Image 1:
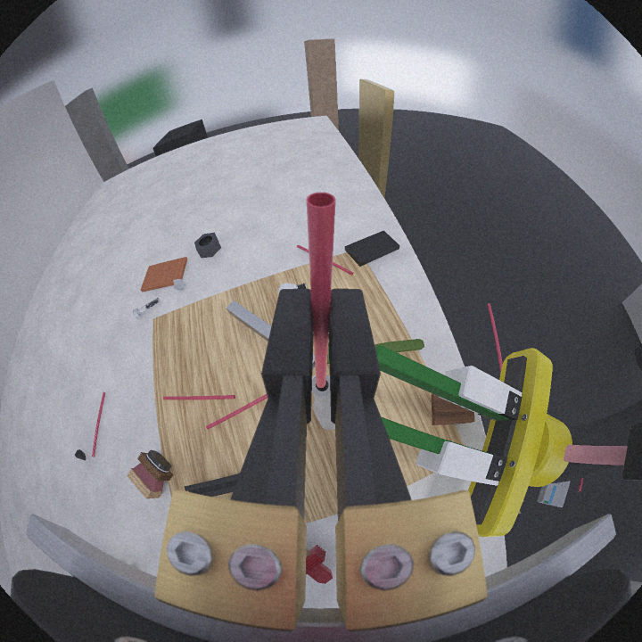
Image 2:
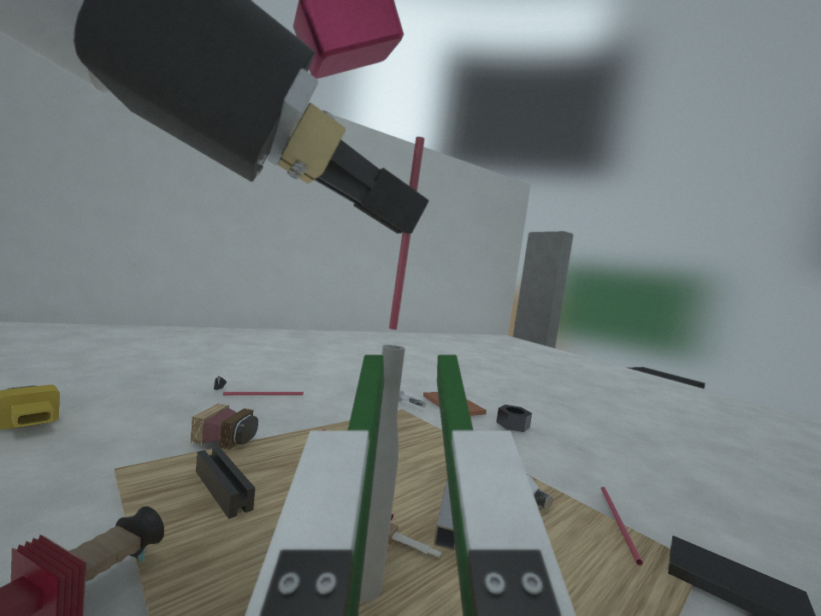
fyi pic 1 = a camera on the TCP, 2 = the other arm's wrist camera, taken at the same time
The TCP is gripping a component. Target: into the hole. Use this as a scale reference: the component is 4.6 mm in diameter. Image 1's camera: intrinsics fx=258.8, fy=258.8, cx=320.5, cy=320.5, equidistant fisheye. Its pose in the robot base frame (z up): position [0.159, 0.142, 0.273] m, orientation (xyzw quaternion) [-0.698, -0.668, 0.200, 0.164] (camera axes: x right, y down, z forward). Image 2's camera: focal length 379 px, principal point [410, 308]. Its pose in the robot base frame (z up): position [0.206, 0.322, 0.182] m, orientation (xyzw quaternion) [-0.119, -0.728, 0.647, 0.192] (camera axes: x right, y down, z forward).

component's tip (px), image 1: [321, 383]
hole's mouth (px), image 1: [322, 385]
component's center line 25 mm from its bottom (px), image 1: [321, 366]
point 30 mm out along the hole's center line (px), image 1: [318, 365]
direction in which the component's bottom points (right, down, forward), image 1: [0.00, 0.49, 0.87]
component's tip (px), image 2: [392, 328]
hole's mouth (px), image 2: [393, 347]
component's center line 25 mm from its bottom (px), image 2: [399, 283]
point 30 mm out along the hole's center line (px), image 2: [400, 292]
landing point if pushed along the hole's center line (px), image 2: [390, 347]
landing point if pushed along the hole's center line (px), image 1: [322, 388]

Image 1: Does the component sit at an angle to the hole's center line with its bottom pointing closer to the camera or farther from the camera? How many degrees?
1° farther

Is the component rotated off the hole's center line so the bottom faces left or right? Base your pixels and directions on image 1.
left

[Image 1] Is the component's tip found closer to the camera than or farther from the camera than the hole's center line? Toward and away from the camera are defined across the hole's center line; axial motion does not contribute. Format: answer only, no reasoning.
closer

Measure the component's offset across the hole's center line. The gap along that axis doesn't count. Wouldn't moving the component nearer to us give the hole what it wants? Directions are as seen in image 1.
No
